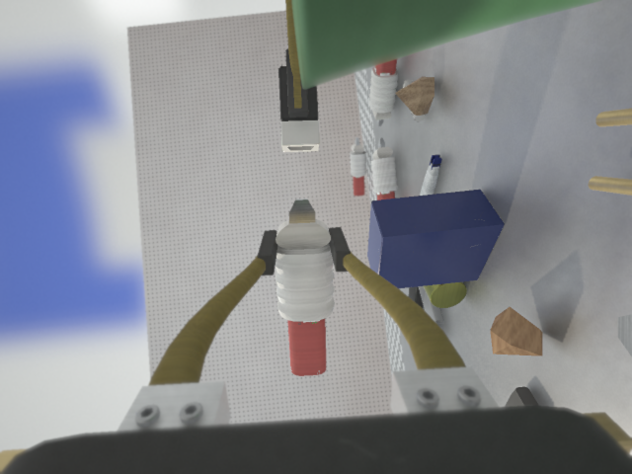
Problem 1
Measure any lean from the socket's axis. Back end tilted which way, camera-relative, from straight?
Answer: Away from the camera.
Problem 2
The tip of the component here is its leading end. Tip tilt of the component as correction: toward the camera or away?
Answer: As correction, the tip should be tilted 20° away from the camera.
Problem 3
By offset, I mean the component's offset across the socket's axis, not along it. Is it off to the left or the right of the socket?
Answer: left
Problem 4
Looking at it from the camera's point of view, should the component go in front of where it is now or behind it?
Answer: behind
